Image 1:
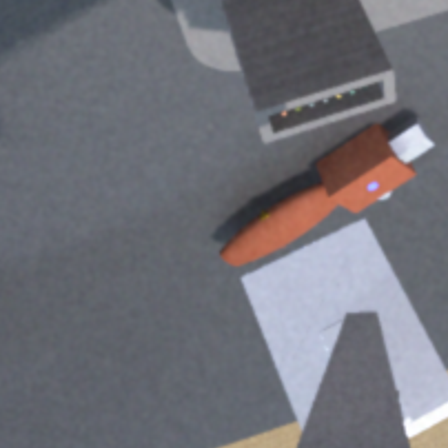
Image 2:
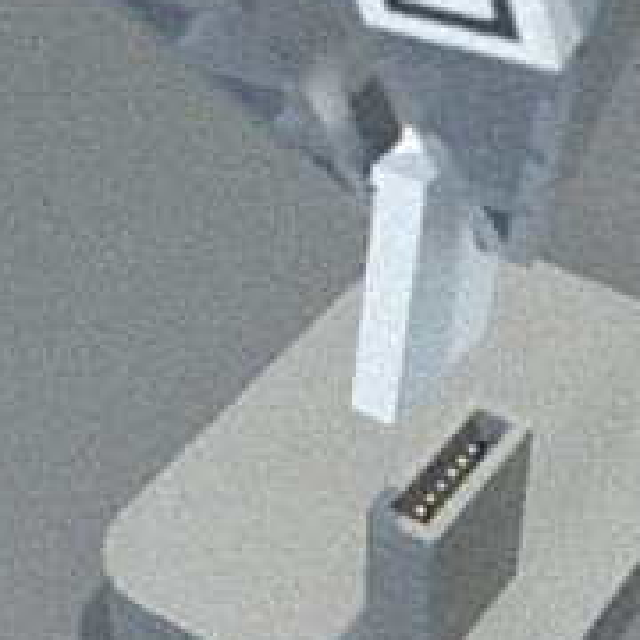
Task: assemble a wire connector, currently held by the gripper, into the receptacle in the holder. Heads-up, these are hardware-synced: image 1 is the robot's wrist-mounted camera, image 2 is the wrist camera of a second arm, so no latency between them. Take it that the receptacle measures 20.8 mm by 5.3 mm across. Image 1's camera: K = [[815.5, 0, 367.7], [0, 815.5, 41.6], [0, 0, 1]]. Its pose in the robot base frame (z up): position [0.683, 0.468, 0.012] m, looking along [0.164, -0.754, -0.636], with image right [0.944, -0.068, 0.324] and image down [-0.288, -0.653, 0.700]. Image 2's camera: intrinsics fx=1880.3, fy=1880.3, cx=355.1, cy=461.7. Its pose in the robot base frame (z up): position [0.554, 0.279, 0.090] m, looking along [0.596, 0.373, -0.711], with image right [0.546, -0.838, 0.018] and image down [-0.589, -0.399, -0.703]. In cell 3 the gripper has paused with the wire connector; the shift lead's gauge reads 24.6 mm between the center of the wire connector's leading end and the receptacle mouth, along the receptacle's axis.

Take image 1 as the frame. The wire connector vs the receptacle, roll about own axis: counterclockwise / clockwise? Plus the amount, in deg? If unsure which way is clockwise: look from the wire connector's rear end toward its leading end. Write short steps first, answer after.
Across its leading end, its midline runs from [243, 282] to [365, 224]
Matched to the receptacle, that would run from [243, 282] to [365, 225]
So it's rolled about 2° counterclockwise
Answer: counterclockwise, 2 deg
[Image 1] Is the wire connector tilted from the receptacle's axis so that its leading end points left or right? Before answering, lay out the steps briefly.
Leading end at [305, 253]
10 mm back along its center line: [331, 309]
If it were straight, that would be at [324, 312]
The difference has a component of 7.9 px right
At about 6.91 px/mm, that's 7.9 / 6.91 = 1.1 mm
Its rear end leans asin(1.1 / 10) = 6° that way, so its leading end points left
Answer: left
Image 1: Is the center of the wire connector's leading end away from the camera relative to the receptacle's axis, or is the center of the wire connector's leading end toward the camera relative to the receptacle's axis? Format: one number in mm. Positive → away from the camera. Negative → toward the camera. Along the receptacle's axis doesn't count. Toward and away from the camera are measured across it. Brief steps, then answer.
Image 1: leading end at [305, 253], receptacle at [328, 107]
Image 2: leading end at [419, 370], receptacle at [453, 464]
Let g be the gap along the axis, d the offset away from image 1's camera, and s the offset to the right in image 1
s ≈ -11.4 mm
In image 1 it looks 19.6 mm out along the axis: 0.8 g + 0.59 d + 0.03 s = 19.6
In image 2 it looks -4.4 mm across the axis (right is positive): 0.91 d + 0.41 s = -4.4
Solving: g = 24.7 mm, d = 0.3 mm
Answer: 0.3
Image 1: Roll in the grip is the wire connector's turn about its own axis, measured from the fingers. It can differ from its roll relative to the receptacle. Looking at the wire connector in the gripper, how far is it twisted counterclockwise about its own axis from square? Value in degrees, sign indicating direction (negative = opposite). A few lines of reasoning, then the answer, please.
Across its leading end, its midline runs from [243, 282] to [365, 224]
Square in the fingers, that would run from [242, 280] to [365, 226]
So it's rolled about 4° counterclockwise
Answer: 4
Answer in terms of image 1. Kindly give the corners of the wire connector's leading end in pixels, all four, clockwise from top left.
[240, 276], [363, 216], [366, 231], [246, 289]
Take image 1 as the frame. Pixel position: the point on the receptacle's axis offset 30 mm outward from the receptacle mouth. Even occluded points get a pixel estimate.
[386, 256]
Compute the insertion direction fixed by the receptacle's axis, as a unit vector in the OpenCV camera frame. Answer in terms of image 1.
[-0.32, -0.70, 0.64]
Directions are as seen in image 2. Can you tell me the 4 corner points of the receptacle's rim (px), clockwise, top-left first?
[477, 407], [514, 423], [426, 525], [388, 507]
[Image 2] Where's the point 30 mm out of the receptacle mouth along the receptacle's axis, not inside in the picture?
[467, 273]
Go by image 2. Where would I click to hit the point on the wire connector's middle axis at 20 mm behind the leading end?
[442, 214]
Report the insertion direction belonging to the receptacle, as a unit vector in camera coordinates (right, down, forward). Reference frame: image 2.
[-0.02, 0.70, 0.71]
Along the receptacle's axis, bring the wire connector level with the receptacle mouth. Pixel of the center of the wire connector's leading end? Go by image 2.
[410, 525]
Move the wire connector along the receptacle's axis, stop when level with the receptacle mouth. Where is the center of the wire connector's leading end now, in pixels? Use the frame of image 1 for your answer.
[266, 130]
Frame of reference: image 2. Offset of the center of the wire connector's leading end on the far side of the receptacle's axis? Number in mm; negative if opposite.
-10.4
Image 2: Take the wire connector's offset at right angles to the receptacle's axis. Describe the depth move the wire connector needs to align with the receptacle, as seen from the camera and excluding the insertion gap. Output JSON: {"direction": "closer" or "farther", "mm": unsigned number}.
{"direction": "farther", "mm": 10.4}
